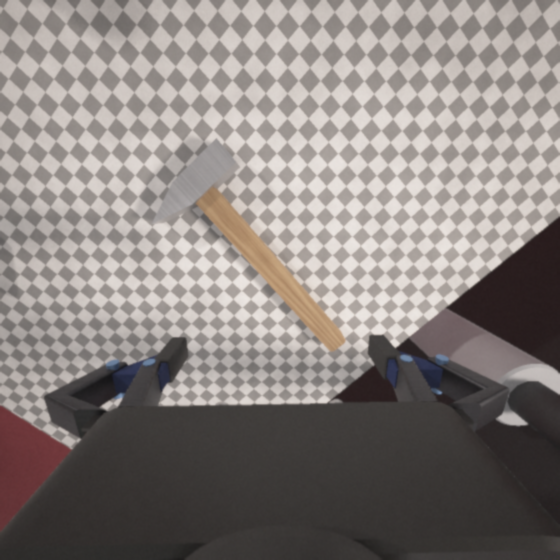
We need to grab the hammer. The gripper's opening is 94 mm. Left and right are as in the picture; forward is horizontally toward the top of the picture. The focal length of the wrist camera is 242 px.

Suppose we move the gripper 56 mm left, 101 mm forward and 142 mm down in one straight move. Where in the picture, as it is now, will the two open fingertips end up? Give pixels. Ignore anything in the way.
(171, 177) and (267, 176)

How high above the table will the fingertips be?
8 mm

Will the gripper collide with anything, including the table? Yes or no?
Yes
